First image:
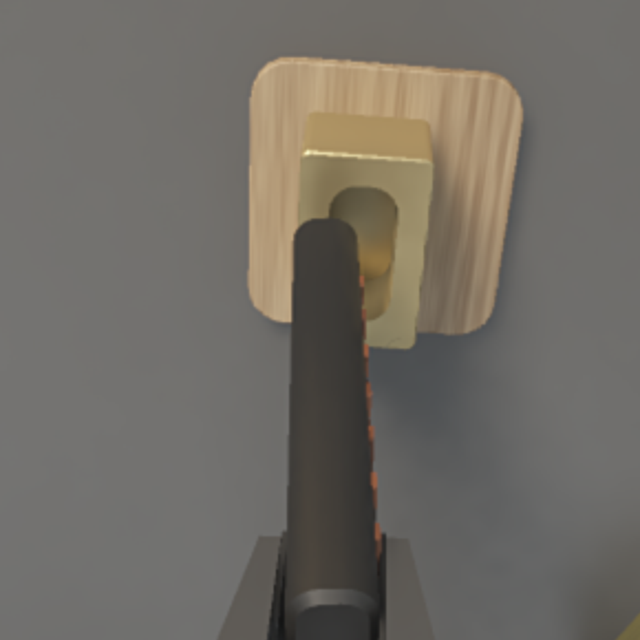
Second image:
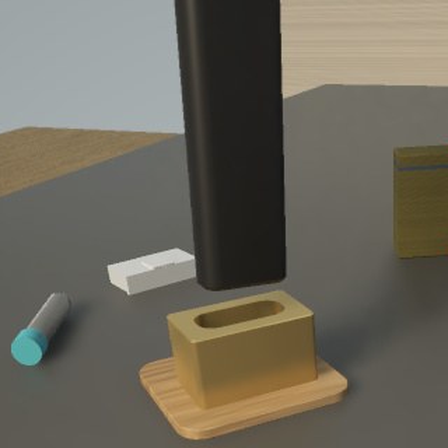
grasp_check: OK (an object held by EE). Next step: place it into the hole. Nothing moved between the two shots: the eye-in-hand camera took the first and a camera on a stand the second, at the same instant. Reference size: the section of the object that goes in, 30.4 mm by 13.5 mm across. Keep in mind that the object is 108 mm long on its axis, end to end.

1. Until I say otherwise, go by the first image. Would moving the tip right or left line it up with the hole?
Right
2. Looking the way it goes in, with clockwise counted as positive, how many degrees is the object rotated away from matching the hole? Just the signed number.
-4
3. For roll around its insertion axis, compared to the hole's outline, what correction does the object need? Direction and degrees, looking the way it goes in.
Clockwise 4°
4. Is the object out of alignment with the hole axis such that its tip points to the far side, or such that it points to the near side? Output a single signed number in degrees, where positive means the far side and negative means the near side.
-5
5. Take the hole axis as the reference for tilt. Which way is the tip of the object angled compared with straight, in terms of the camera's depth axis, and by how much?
Toward the camera, 5°
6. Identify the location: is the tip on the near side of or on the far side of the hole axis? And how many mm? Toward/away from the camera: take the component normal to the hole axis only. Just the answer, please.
0.2 mm to the near side
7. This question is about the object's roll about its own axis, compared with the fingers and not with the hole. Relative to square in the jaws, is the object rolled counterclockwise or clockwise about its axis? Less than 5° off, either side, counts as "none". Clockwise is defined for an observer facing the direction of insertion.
none
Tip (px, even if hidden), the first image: [325, 279]
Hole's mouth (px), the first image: [360, 256]
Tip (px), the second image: [242, 283]
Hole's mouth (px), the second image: [239, 313]
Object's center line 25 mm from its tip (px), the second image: [238, 203]
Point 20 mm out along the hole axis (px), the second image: [233, 256]
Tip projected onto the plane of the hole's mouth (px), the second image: [246, 320]
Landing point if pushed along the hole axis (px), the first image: [328, 253]
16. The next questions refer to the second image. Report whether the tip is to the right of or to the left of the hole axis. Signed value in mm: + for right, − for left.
2.2
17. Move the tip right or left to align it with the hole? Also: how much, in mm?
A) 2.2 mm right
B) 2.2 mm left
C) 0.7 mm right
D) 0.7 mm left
B
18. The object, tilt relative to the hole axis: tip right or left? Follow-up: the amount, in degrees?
4° left
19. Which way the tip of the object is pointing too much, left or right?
It points too much to the left.
